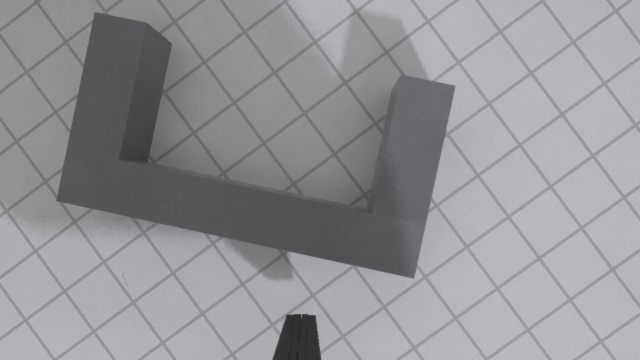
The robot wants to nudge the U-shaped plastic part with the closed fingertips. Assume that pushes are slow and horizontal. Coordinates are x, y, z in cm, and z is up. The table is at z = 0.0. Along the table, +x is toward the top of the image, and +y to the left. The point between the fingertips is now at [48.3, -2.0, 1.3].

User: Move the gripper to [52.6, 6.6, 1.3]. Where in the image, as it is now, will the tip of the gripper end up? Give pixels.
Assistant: [43, 190]

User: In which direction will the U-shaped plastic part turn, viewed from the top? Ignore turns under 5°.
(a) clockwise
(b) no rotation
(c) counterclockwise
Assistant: b
